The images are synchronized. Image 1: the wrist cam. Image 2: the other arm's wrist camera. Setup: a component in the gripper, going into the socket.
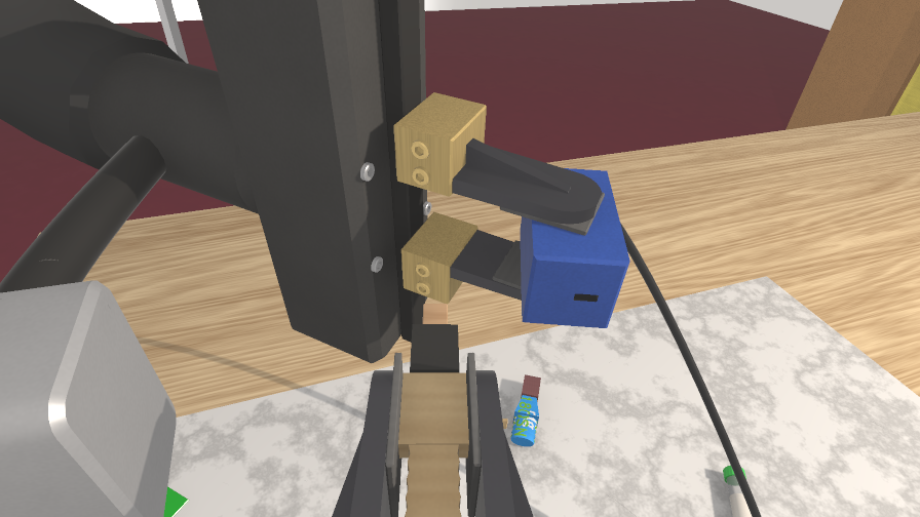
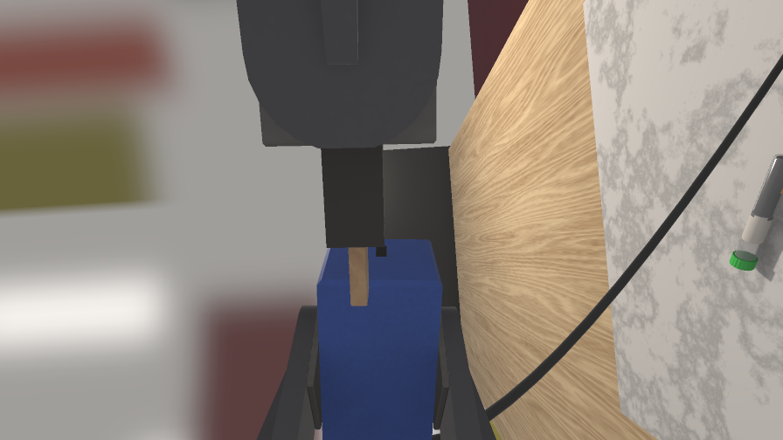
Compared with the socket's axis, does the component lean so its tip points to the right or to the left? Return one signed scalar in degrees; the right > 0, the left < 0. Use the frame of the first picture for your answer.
-6
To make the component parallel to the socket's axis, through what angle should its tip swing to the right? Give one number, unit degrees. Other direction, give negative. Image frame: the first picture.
+6
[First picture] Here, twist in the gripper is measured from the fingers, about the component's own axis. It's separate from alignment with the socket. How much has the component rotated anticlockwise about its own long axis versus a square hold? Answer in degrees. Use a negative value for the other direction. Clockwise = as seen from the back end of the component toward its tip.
0
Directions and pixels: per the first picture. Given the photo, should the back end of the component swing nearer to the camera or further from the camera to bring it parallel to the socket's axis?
further
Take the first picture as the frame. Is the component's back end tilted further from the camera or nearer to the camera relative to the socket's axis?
nearer
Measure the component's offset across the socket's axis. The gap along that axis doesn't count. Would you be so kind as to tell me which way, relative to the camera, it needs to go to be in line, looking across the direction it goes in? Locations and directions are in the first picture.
Away from the camera
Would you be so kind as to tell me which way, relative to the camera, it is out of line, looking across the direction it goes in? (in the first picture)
Toward the camera
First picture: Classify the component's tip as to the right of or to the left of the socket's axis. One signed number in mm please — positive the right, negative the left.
-36.7
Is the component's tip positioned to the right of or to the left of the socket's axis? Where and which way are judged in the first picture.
left
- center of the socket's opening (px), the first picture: (585, 297)
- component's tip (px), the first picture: (435, 306)
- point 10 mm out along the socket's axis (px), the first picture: (590, 328)
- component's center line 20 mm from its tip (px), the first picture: (434, 375)
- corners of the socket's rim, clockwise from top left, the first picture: (575, 293), (598, 295), (596, 302), (573, 300)
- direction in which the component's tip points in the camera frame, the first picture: [-0.03, -0.64, 0.76]
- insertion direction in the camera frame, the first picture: [0.07, -0.67, 0.74]
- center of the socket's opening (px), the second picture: (381, 251)
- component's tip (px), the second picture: (360, 297)
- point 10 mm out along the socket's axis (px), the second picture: (382, 209)
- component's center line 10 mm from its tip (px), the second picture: (357, 227)
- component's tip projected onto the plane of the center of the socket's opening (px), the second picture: (360, 354)
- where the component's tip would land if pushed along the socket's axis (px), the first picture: (439, 279)
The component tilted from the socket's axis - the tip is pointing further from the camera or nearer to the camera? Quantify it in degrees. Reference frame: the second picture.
nearer, 6°
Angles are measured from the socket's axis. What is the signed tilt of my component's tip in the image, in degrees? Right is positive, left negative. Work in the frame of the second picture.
2°
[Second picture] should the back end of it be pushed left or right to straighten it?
right
